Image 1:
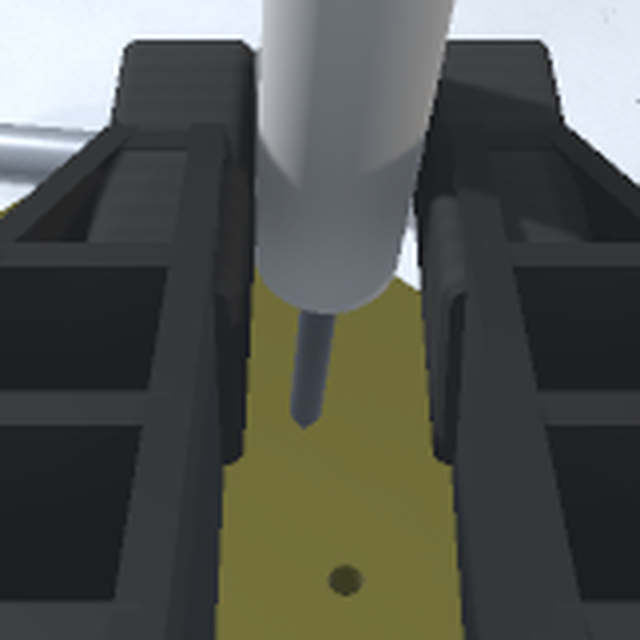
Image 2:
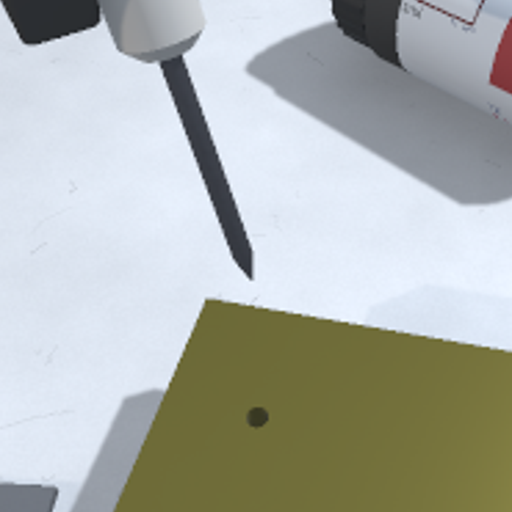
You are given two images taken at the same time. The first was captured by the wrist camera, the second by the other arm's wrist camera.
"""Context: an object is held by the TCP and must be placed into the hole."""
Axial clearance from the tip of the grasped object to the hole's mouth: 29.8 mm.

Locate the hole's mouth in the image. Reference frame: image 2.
(257, 417)
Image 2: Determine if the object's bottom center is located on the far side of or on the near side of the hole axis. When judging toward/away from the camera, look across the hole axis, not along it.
Far side
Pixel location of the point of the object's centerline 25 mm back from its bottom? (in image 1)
(317, 313)
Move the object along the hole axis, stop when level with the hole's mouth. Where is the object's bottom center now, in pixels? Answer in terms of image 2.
(270, 389)
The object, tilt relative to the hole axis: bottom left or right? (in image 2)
Right
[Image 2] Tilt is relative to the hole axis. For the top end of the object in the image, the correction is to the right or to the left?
right
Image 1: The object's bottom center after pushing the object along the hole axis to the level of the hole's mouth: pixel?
(305, 609)
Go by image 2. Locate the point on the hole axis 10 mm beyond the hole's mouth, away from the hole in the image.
(251, 385)
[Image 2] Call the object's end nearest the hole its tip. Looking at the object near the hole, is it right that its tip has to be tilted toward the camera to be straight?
No
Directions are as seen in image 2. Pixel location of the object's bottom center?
(252, 280)
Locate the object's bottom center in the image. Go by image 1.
(303, 426)
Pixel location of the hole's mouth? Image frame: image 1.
(345, 580)
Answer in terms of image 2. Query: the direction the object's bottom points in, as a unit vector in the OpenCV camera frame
[0.22, 0.81, 0.54]
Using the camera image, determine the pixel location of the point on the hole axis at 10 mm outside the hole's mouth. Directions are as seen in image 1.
(346, 523)
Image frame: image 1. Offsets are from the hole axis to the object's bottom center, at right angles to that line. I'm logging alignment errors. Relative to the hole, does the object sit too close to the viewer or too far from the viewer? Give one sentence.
It sits too close to the viewer.
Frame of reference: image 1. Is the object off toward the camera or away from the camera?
toward the camera
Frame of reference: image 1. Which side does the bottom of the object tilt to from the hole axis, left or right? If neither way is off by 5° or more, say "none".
none
